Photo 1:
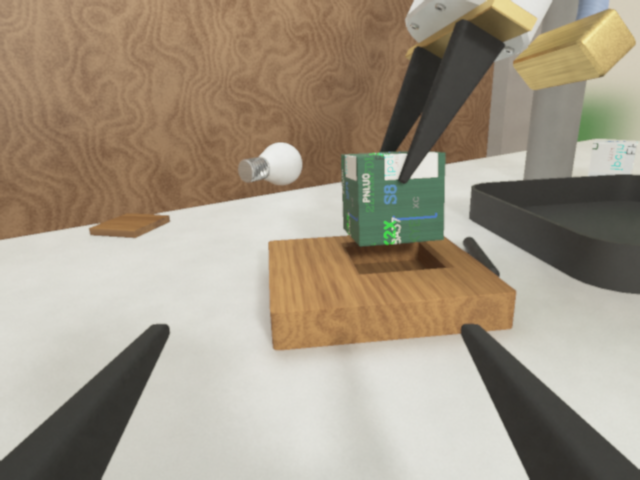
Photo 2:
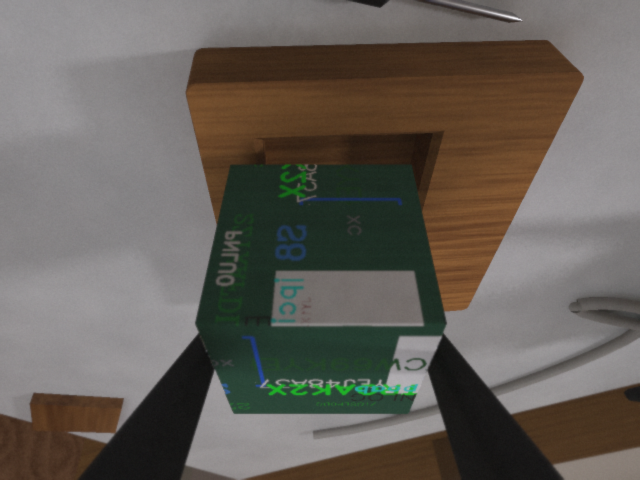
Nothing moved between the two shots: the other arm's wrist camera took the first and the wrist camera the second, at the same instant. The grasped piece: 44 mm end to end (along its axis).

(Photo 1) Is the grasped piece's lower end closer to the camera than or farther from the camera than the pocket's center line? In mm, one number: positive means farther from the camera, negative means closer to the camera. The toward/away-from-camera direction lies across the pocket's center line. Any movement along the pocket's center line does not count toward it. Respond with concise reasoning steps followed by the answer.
Photo 1: leading end at [389, 234], pocket at [392, 254]
Photo 2: leading end at [320, 225], pocket at [344, 203]
Let g be the gap along the axis, d the offset away from photo 1's camera, and s the offset to the right in photo 1
s ≈ -1.7 mm
In photo 1 it looks 10.7 mm out along the axis: 0.94 g + 0.35 d = 10.7
In photo 2 it looks -7.6 mm across the axis (right is positive): -0.89 d + 0.46 s = -7.6
Solving: g = 8.5 mm, d = 7.7 mm
So: 7.7
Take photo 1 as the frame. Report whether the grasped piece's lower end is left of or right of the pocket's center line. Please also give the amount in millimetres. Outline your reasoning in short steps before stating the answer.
Leading end at [389, 234], pocket at [392, 254]
Gap along the axis ≈ 8.6 mm
Pushed straight in, it lands at [389, 249]
Its miss has a component of 3.2 px left
Scale that way ≈ 1.86 px/mm
Offset = 3.2 / 1.86 = 1.7 mm
So: left, 1.7 mm
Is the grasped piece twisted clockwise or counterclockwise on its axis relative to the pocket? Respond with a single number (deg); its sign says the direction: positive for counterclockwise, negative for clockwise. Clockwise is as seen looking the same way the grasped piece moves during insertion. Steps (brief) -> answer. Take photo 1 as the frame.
Across its leading end, its midline runs from [350, 237] to [427, 231]
Matched to the pocket, that would run from [350, 237] to [428, 231]
So it's rolled about 1° counterclockwise
So: 1
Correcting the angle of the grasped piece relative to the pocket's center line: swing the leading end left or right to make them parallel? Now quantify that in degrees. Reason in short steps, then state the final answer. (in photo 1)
Leading end at [389, 234]
30 mm back along its center line: [389, 179]
If it were straight, that would be at [390, 180]
The difference has a component of 1.5 px left
At about 1.91 px/mm, that's 1.5 / 1.91 = 0.8 mm
Its tail end leans asin(0.8 / 30) = 2° that way, so its leading end points right
So: left, 2 deg
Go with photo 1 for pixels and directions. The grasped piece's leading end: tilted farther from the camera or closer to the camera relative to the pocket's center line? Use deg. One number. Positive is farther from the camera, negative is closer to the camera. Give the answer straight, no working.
-5
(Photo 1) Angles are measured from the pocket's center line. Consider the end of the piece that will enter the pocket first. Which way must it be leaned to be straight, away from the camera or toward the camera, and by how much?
Away from the camera, 5°
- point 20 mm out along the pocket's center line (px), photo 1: [393, 218]
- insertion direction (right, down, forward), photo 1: [0.04, 0.95, 0.30]
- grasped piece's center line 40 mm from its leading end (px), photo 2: [320, 361]
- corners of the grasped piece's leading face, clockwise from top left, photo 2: [230, 163], [411, 163], [389, 272], [252, 272]
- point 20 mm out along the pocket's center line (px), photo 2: [354, 256]
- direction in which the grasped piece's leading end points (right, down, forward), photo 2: [0.00, -0.74, 0.67]
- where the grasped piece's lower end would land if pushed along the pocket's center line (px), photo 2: [318, 203]
